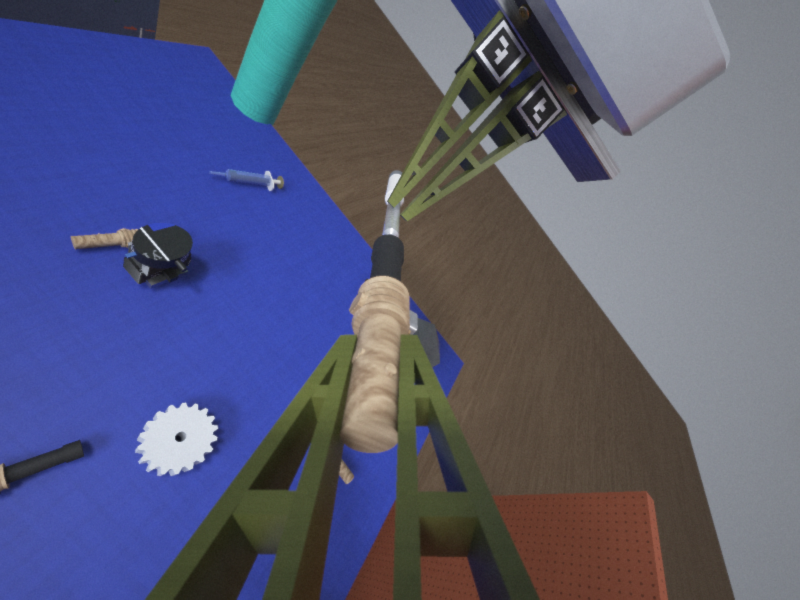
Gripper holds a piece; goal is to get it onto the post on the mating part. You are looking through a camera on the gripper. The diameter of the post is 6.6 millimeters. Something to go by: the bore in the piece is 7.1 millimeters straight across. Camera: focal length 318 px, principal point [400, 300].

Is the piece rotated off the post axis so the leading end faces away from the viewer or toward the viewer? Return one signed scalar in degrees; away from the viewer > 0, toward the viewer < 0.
-3

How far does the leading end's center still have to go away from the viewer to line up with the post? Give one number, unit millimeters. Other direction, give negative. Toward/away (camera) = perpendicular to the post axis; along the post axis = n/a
0.1
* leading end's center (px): [388, 248]
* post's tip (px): [390, 237]
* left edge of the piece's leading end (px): [373, 246]
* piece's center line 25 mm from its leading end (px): [384, 285]
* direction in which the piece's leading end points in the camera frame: [0.02, -0.58, 0.81]
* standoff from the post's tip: 10.8 mm
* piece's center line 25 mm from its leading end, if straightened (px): [384, 282]
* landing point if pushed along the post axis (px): [389, 237]
